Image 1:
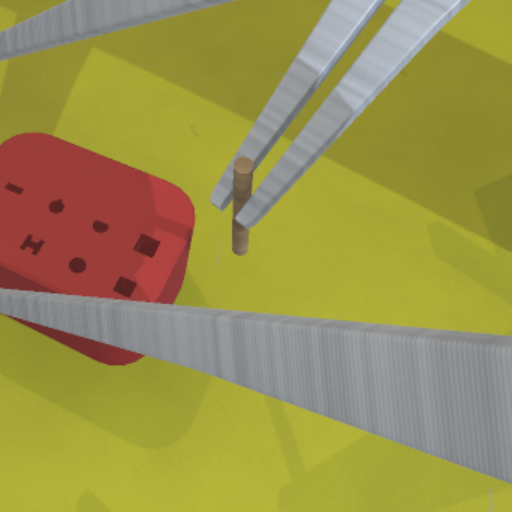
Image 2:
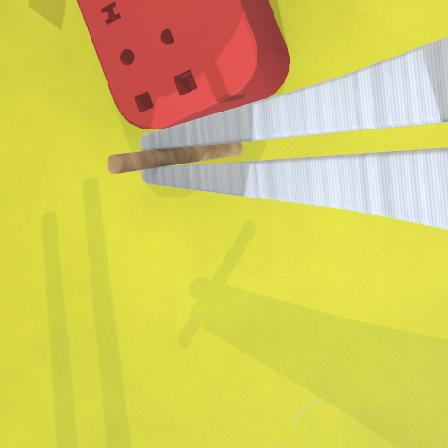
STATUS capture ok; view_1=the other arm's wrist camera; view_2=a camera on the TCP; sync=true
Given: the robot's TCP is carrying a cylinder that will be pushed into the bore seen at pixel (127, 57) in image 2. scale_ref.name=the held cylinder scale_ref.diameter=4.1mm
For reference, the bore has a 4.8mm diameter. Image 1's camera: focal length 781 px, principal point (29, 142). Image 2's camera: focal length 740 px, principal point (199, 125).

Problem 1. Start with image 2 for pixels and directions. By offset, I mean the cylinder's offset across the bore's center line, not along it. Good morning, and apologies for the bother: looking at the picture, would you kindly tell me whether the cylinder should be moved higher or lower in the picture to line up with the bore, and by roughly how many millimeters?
Higher, by 23.8 mm
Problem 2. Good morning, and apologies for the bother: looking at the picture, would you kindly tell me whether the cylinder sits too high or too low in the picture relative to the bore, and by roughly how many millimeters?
Too low, by 23.8 mm
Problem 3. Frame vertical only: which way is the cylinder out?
Toward the bottom
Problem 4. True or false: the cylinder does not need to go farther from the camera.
False
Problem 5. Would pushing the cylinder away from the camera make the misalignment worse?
No
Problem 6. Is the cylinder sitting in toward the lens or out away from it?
in
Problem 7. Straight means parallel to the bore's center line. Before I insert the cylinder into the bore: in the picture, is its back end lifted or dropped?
Dropped
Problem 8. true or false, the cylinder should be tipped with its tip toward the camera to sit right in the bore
false
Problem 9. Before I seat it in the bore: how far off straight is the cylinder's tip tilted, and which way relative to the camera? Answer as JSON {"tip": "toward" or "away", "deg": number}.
{"tip": "toward", "deg": 13}
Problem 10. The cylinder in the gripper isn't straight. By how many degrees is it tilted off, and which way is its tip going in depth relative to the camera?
13°, tip toward the camera
